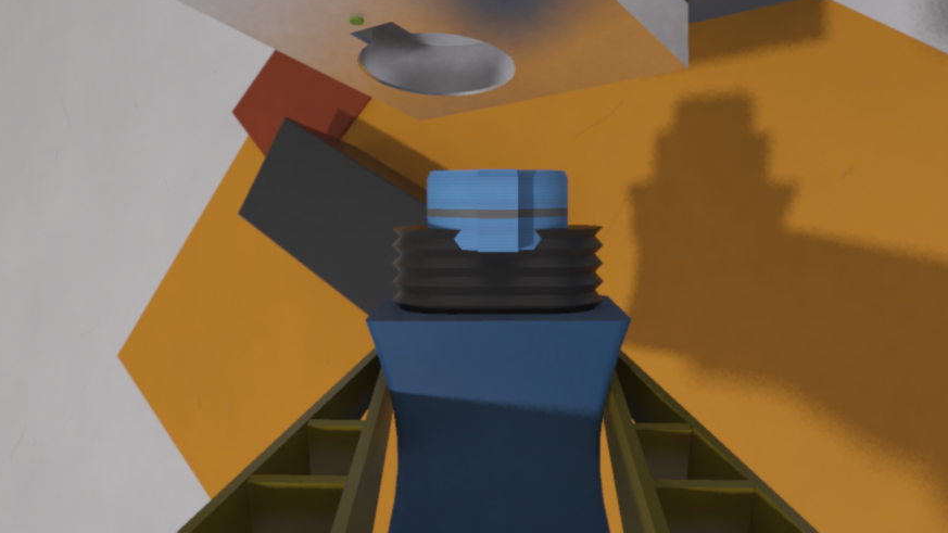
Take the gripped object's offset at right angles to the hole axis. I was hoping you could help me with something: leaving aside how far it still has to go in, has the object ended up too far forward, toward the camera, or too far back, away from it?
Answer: back
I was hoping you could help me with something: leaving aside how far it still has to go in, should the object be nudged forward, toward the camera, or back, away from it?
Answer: forward
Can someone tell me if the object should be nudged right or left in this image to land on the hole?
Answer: It should be nudged left.
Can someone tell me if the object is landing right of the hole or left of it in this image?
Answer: It's landing right of it.
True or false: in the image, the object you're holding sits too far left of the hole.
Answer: False
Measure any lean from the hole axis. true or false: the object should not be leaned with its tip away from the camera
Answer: false
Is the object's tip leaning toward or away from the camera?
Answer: It's leaning toward the camera.
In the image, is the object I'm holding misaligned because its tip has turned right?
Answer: No
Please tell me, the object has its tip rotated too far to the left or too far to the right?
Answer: Too far to the left.
